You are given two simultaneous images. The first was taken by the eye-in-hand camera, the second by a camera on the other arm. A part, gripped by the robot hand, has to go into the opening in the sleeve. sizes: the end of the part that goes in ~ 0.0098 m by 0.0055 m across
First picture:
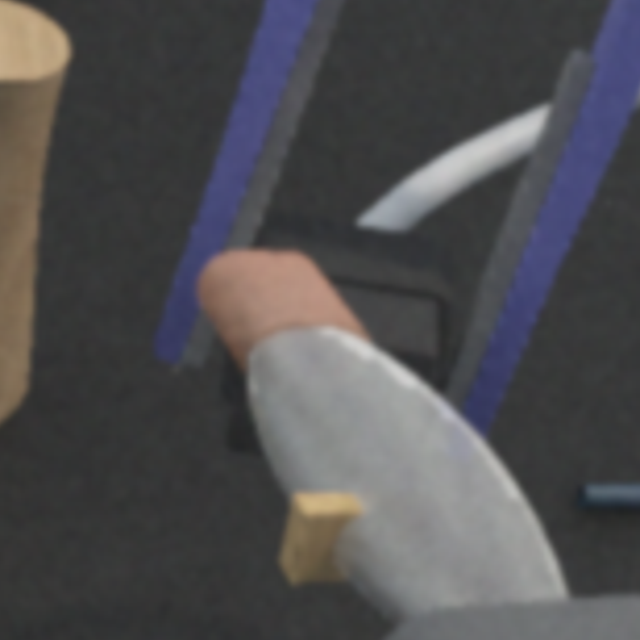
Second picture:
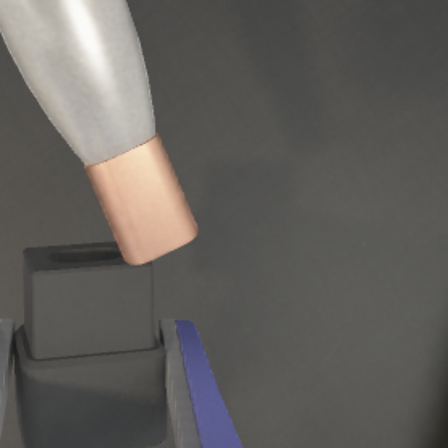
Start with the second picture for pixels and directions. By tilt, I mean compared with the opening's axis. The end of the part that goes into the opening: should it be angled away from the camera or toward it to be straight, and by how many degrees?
Toward the camera, 3°

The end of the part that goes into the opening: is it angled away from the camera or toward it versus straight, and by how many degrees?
Away from the camera, 3°

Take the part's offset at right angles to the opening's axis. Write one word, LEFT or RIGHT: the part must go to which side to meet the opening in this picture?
LEFT

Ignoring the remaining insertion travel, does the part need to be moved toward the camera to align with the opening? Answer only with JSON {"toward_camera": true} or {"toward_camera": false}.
{"toward_camera": false}

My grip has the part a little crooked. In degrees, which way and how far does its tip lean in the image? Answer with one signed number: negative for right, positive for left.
-22°

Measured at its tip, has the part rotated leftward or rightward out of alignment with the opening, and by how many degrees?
Rightward, 22°

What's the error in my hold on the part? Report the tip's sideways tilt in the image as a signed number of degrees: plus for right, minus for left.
22°
